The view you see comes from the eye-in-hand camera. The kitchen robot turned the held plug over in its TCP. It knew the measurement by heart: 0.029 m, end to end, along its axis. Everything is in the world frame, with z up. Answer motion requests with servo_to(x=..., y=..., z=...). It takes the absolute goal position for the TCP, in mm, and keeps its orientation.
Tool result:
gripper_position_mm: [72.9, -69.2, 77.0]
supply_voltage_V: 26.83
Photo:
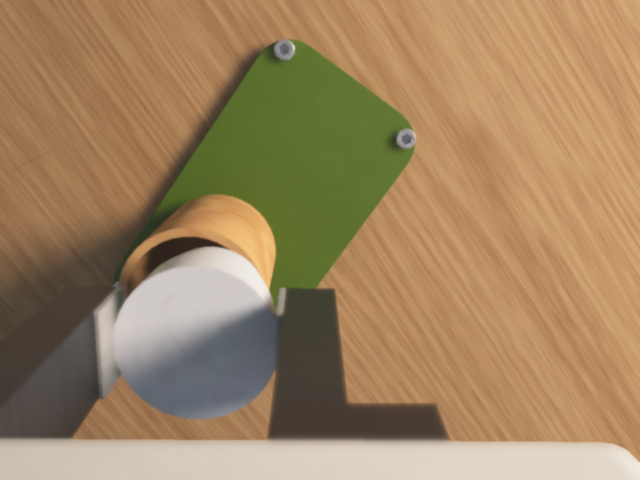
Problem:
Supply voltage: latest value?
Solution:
26.83 V

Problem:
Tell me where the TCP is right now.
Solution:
[72.9, -69.2, 77.0]
